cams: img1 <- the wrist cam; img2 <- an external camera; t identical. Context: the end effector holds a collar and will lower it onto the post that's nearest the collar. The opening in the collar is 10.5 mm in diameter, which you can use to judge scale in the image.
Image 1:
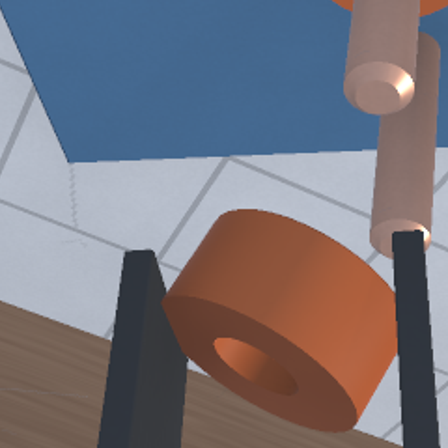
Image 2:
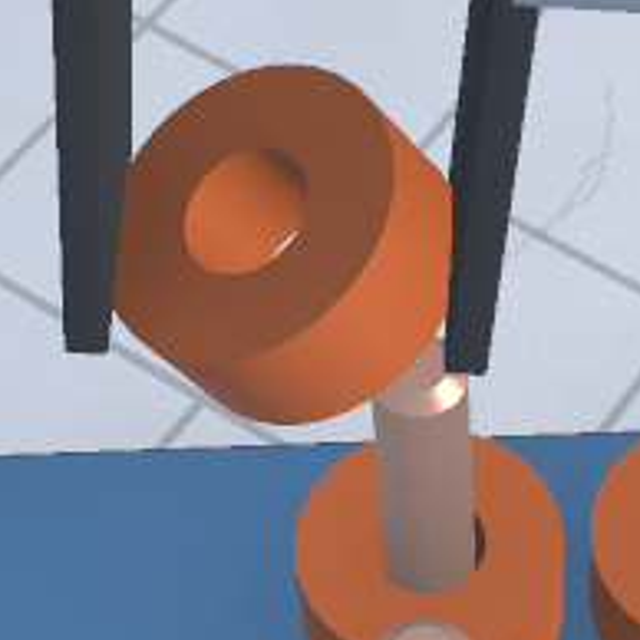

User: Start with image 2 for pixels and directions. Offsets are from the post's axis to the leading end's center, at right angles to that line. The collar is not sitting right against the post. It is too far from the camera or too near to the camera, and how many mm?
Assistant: Too near to the camera, by 5.9 mm.

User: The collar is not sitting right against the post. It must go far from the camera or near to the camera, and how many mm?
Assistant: Far from the camera, by 5.9 mm.

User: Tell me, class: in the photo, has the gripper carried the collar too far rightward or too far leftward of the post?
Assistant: It has carried it too far leftward.

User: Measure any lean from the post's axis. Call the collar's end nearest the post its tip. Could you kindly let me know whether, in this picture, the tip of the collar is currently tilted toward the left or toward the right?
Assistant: The tip is tilted toward the right.

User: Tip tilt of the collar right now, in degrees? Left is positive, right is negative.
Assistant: -25°

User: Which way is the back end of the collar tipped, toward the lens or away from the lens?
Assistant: Toward the lens

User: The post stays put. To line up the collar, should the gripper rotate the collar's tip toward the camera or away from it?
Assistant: Rotate the tip 5° toward the camera.
